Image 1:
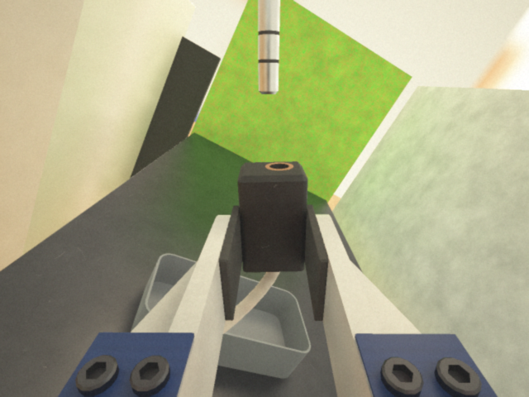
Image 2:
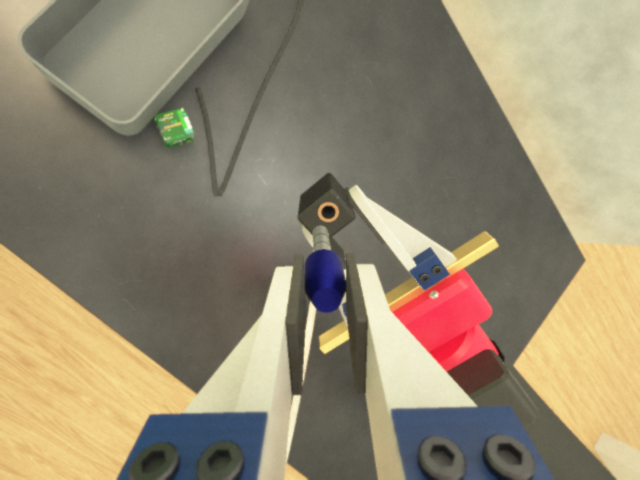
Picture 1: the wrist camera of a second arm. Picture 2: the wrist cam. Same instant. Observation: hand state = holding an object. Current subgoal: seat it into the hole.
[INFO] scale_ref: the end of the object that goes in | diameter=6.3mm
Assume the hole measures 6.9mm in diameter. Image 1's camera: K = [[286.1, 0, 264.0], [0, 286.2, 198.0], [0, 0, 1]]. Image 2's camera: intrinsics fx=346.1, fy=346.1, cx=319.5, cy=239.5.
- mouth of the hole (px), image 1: [279, 166]
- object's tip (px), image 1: [268, 94]
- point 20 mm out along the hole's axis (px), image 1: [279, 105]
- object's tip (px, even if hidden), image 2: [320, 232]
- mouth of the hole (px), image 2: [328, 212]
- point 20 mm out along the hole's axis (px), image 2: [330, 228]
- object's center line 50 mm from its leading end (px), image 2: [326, 300]
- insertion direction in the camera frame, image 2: [-0.01, -0.40, 0.91]
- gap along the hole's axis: 24 mm
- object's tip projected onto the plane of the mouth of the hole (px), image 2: [319, 212]
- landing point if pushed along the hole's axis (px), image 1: [269, 164]
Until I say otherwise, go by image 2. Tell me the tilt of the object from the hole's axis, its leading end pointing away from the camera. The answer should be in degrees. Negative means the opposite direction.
0
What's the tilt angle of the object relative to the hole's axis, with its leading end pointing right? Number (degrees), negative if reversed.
-1
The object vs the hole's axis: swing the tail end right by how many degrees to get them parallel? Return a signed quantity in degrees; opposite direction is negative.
-1
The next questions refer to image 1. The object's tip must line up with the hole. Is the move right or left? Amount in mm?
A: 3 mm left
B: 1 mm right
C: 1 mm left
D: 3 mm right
D
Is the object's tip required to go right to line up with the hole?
yes
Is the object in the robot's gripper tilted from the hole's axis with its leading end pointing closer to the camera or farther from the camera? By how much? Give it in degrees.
0°
